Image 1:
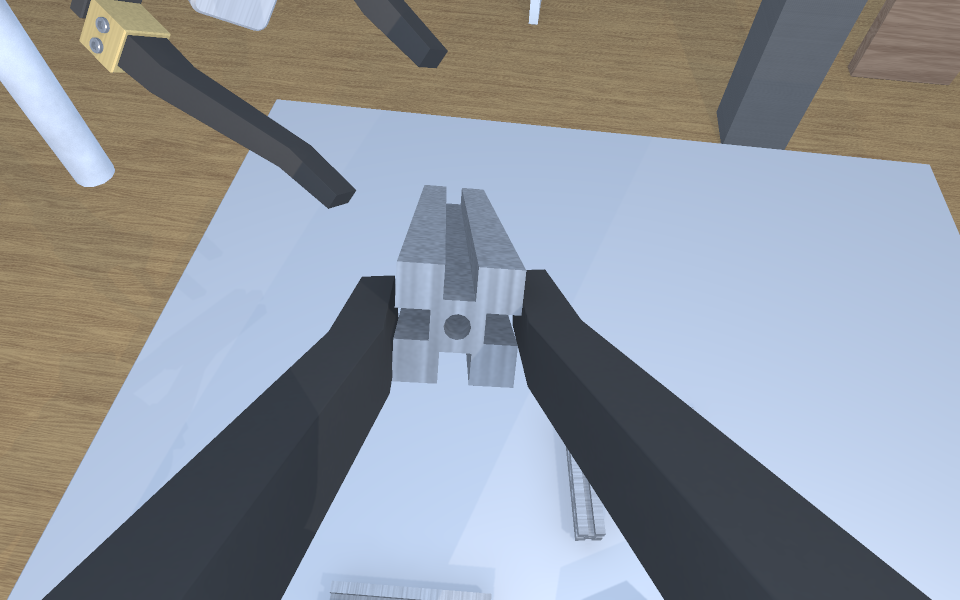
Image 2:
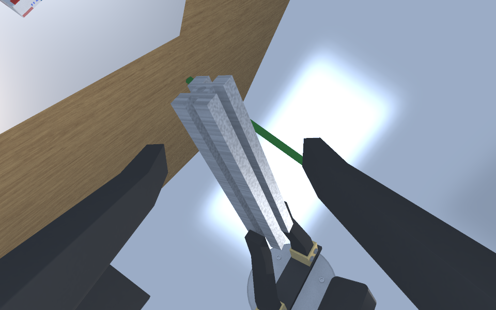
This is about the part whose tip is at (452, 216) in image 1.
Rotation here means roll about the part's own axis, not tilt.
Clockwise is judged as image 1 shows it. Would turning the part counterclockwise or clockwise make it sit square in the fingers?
Counterclockwise
